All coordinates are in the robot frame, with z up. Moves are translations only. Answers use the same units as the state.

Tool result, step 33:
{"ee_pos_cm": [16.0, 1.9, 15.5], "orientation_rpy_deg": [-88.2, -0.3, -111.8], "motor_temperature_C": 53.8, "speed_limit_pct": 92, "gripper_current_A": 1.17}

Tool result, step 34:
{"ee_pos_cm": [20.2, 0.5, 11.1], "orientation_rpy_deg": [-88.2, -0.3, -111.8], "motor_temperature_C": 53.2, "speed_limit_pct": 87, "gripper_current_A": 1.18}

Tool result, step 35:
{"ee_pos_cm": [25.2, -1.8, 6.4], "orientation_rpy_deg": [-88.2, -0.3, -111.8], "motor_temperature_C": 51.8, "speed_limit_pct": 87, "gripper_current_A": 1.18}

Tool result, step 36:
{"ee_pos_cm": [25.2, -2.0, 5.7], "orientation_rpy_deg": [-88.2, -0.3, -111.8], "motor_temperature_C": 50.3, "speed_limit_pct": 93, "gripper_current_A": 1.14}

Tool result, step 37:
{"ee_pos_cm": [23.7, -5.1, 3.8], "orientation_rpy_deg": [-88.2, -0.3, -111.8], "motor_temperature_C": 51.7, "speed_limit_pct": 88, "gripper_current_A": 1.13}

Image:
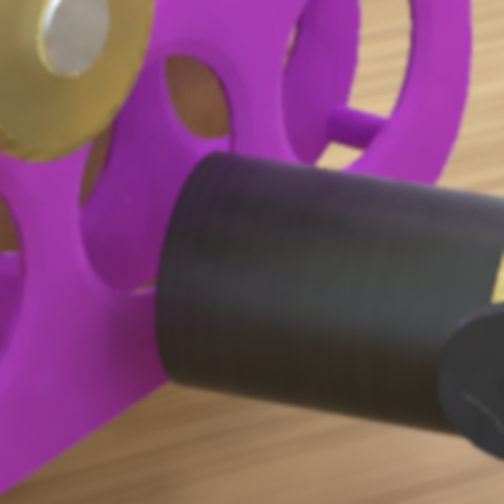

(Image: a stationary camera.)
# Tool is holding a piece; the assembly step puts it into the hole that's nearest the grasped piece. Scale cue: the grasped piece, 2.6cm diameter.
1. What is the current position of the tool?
[23.7, -5.1, 3.8]
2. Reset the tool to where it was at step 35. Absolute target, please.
[25.2, -1.8, 6.4]
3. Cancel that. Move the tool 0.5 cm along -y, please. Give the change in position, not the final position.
[0.0, -0.5, 0.0]
